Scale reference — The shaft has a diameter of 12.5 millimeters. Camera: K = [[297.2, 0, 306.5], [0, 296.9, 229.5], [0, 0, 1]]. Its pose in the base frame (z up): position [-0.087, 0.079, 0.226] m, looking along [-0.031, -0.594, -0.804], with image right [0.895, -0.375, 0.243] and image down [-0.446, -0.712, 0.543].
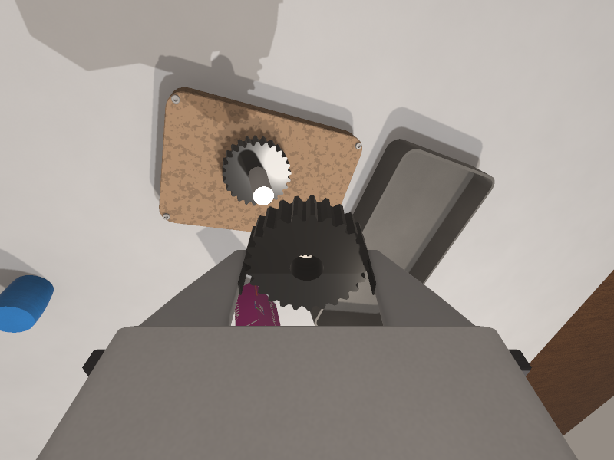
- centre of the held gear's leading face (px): (306, 245)
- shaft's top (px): (263, 196)
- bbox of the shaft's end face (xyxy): [253, 186, 273, 205]
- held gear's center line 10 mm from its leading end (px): (306, 261)
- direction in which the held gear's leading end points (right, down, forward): [0.00, -0.56, 0.83]
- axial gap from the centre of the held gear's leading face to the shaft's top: 0.066 m
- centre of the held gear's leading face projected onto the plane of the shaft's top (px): (279, 181)
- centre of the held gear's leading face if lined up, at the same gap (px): (282, 265)
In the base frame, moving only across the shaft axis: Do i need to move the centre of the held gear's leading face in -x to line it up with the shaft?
yes
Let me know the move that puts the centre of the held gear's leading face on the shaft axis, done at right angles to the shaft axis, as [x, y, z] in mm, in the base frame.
[-13.1, -4.0, 0.0]
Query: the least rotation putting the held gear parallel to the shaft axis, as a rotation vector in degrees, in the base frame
[6, 13, 0]
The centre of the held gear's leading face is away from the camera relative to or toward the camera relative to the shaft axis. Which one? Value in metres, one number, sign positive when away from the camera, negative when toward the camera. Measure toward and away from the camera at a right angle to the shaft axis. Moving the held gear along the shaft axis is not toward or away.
-0.006
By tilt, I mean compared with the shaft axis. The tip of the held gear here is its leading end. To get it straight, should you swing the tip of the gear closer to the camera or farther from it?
closer
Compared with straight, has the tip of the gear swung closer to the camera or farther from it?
farther
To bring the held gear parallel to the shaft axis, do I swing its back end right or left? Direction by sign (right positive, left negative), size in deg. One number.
14
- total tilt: 14°
